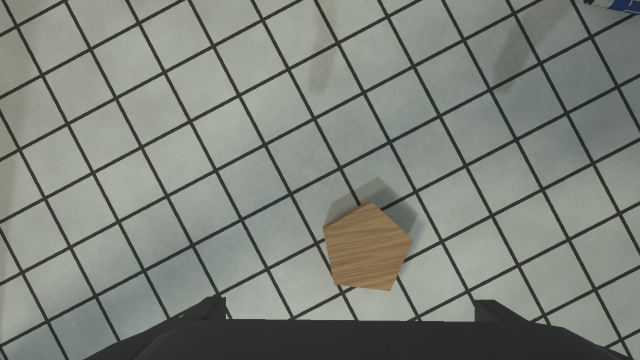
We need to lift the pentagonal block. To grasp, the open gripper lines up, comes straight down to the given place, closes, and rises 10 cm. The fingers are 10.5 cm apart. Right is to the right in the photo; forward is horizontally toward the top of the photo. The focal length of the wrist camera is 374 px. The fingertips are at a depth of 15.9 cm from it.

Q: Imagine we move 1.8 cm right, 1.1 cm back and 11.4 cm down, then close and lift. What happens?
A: It's held firmly, and lifts cleanly.

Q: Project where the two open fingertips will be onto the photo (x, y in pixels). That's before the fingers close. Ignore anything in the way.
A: (292, 273) and (437, 275)

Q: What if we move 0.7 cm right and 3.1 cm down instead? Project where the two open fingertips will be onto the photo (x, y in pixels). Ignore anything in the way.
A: (256, 293) and (463, 295)
